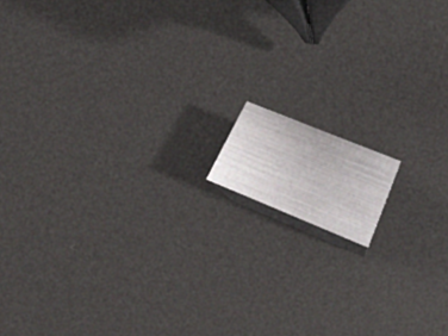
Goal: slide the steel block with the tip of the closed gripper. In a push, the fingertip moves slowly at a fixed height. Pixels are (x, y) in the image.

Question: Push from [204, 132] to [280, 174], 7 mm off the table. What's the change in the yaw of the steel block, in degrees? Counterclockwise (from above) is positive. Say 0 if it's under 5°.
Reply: 0
